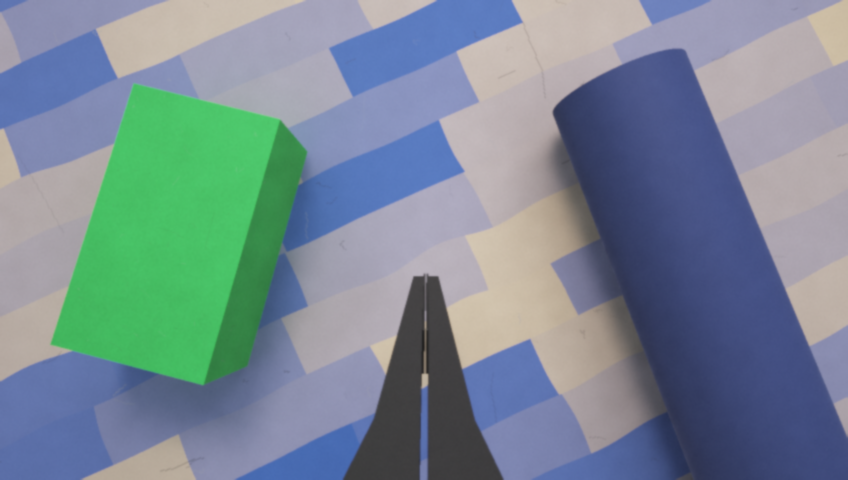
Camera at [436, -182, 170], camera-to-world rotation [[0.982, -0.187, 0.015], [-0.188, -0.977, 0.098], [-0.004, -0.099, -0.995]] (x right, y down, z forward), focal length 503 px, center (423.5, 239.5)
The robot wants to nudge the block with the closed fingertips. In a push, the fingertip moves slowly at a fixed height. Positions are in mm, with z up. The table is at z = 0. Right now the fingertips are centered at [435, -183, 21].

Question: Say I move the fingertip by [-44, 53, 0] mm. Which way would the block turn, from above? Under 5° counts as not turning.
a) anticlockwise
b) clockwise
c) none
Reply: a

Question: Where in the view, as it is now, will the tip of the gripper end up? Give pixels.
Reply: [251, 146]

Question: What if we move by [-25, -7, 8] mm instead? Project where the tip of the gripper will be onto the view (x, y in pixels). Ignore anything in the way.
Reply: [342, 335]

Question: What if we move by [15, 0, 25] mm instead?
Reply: [485, 281]

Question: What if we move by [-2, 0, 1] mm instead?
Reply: [419, 294]

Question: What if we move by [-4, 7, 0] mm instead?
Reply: [409, 273]
